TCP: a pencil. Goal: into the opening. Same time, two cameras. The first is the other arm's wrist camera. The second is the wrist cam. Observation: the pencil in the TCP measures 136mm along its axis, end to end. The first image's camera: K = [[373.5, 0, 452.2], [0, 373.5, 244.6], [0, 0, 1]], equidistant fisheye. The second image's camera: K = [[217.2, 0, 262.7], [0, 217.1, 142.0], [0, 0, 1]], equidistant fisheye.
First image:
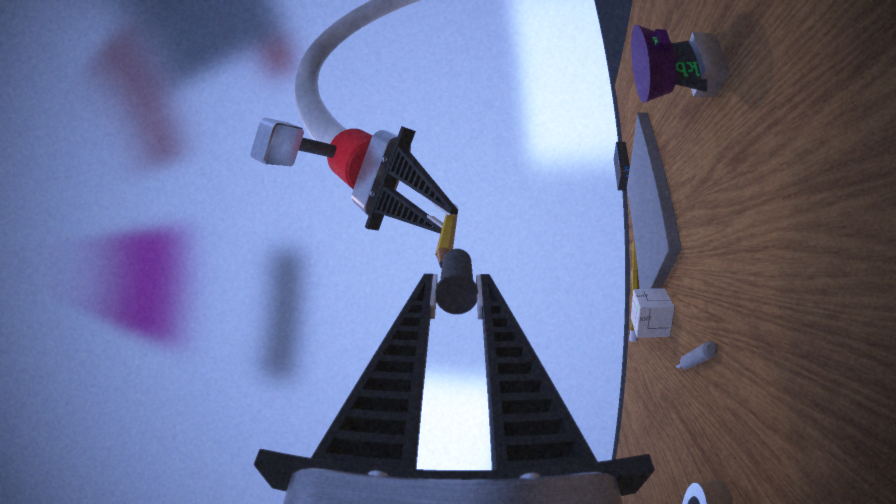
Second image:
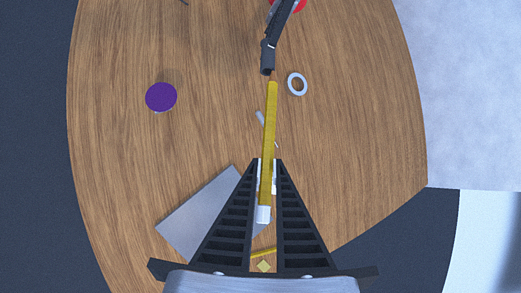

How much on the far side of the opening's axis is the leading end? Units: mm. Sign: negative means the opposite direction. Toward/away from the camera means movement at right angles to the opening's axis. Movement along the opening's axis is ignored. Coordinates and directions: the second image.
-6.4

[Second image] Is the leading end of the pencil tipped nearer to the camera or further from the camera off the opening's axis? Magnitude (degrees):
Nearer, 1.0 degrees

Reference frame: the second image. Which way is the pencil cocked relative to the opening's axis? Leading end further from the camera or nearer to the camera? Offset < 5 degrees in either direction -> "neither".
neither

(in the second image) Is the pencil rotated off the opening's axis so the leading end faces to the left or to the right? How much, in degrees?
Right, 1.9 degrees
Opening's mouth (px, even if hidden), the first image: (457, 262)
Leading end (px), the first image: (441, 267)
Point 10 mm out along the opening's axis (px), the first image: (457, 256)
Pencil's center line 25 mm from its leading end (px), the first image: (444, 251)
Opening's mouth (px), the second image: (267, 71)
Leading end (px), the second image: (273, 67)
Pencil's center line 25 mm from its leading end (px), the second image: (271, 89)
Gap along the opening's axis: 0.2 mm
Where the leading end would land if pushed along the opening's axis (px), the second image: (273, 67)
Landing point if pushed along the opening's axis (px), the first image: (441, 267)
